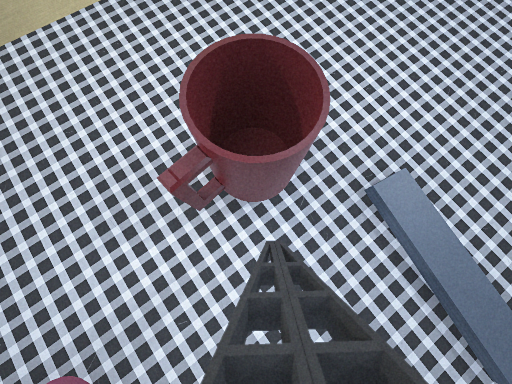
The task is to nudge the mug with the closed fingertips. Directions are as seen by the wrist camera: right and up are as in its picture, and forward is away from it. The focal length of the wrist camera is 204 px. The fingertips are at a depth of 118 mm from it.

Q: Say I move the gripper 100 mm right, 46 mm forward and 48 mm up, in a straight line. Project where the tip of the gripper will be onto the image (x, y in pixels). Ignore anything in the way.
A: (393, 169)

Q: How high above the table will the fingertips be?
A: 32 mm

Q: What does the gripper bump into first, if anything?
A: Nothing
